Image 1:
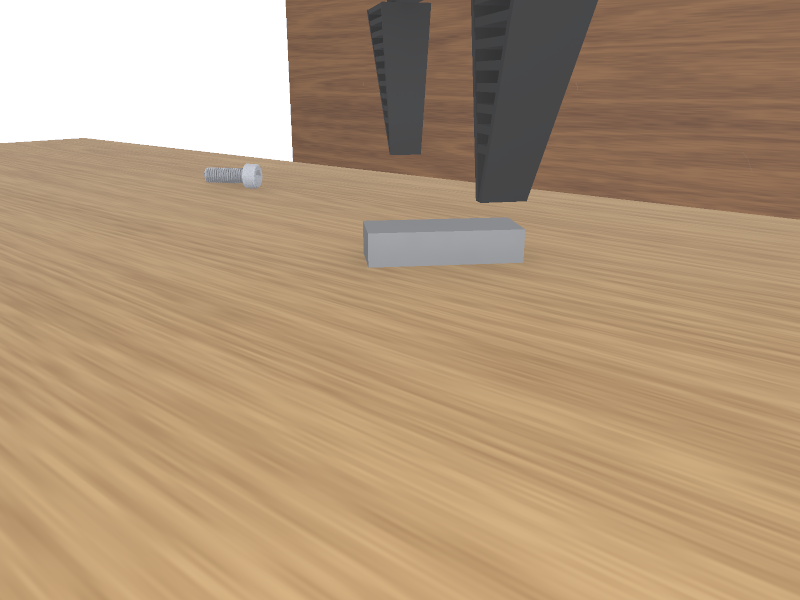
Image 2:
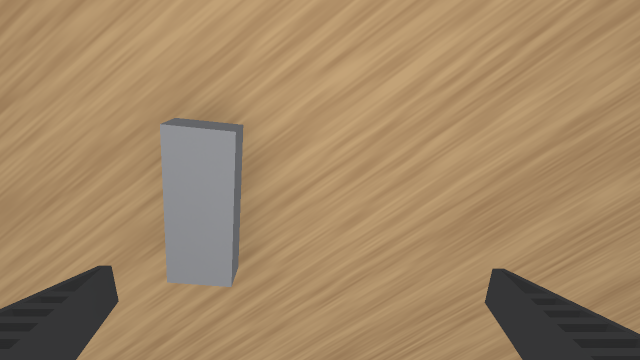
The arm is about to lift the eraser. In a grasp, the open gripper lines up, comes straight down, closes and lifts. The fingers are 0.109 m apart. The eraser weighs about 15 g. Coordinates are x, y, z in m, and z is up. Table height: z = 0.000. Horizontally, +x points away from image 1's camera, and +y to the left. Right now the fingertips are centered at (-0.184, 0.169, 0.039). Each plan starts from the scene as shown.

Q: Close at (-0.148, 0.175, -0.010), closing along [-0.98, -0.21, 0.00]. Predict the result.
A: A finger hits the table on the way in.

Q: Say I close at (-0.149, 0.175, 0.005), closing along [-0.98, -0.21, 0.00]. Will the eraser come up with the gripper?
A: Yes.

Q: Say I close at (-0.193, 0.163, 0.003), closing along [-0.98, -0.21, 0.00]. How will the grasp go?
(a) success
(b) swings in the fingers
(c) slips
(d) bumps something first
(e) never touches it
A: d

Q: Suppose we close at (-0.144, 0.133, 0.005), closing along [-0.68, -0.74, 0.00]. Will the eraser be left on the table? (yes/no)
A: yes

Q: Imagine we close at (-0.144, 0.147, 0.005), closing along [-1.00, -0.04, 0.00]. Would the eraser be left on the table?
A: No.

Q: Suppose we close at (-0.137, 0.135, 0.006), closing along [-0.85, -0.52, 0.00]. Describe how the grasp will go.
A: It slips out as the fingers close.

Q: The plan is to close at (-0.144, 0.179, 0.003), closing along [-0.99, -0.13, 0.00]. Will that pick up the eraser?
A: Yes

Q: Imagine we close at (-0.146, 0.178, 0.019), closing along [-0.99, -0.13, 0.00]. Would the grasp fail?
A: Yes

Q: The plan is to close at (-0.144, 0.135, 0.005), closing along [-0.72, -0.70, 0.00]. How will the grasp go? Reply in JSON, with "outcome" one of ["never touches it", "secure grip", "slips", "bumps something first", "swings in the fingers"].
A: {"outcome": "slips"}

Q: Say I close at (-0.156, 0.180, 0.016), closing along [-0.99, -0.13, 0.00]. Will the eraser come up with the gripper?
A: No

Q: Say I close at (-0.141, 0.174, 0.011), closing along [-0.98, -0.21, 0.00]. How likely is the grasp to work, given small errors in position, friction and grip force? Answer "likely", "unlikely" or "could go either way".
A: could go either way
